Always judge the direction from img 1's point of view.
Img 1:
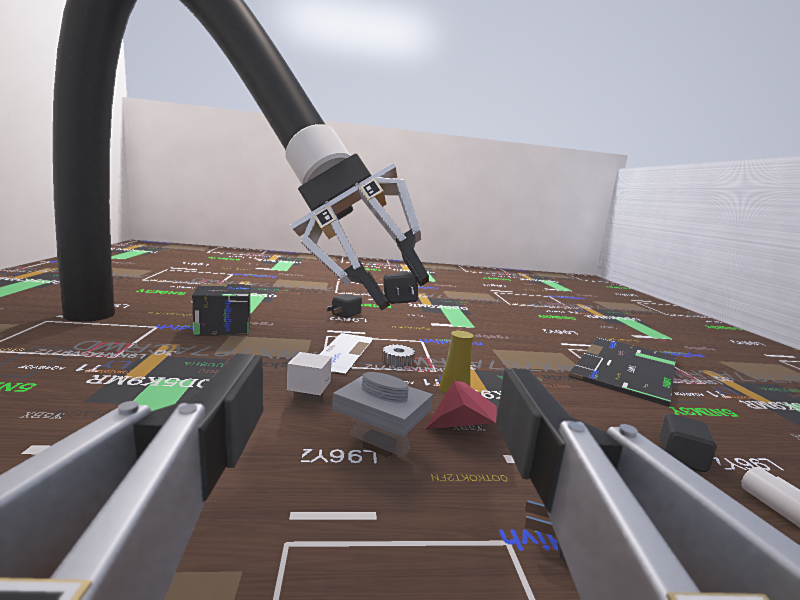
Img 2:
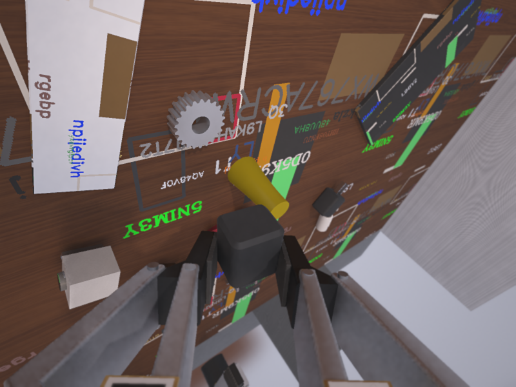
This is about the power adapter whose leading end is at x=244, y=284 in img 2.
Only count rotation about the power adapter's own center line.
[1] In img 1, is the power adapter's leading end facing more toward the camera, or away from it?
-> Toward

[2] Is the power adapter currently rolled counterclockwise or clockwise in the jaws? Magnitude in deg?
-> Clockwise, 28°
